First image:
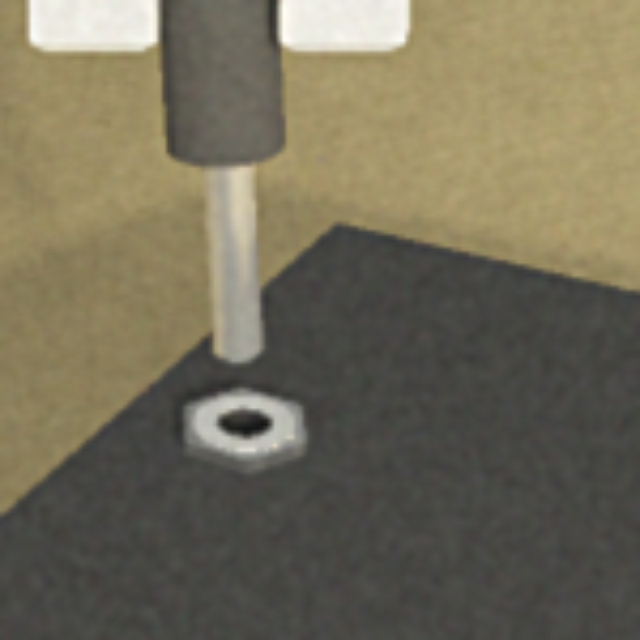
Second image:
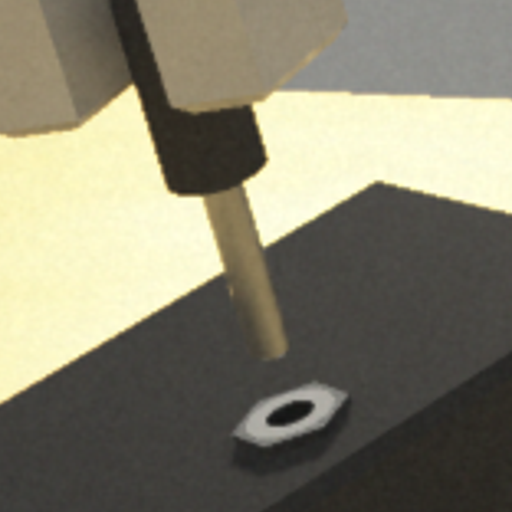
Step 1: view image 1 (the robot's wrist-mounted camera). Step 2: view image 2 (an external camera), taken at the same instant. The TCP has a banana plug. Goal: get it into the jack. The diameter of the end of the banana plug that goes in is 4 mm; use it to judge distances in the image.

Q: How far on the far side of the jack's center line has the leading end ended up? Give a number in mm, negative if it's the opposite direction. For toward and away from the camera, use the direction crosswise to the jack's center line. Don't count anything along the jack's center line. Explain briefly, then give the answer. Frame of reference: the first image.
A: The first image: leading end at (238, 353), jack at (244, 423)
The second image: leading end at (272, 353), jack at (290, 413)
Let g be the gap along the axis, d the offset away from the first image's camera, and s the offset to the right in the first image
s ≈ -0.6 mm
In the first image it looks 5.4 mm out along the axis: 0.86 g + 0.51 d = 5.4
In the second image it looks 5.5 mm out along the axis: 0.91 g - 0.32 d + 0.25 s = 5.5
Solving: g = 6.2 mm, d = 0.1 mm
Final answer: +0.1

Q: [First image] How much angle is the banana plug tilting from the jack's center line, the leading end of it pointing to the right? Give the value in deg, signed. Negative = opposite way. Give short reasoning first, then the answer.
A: Leading end at (238, 353)
20 mm back along its center line: (224, 121)
If it were straight, that would be at (240, 120)
The difference has a component of 16.2 px to the left
At about 12.82 px/mm, that's 16.2 / 12.82 = 1.3 mm
Its tail end leans asin(1.3 / 20) = 4° that way, so its leading end points to the right
Final answer: +4

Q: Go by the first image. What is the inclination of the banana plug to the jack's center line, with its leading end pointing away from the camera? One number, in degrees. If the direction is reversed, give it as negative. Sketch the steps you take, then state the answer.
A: Leading end at (238, 353)
20 mm back along its center line: (224, 121)
If it were straight, that would be at (240, 120)
The difference has a component of 0.3 px nearer to the camera
At about 4.58 px/mm, that's 0.3 / 4.58 = 0.1 mm
Its tail end leans asin(0.1 / 20) = 0° that way
Final answer: 0
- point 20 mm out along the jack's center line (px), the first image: (247, 195)
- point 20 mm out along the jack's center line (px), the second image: (217, 215)
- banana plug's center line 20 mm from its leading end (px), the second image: (210, 151)
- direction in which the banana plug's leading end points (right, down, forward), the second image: [0.27, 0.93, 0.25]
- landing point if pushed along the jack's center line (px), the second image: (294, 414)
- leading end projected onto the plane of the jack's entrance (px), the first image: (237, 422)

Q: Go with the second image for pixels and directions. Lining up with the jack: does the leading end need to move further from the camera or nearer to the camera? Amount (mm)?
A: further, 0.5 mm

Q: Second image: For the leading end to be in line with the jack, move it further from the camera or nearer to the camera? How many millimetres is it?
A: further, 0.5 mm
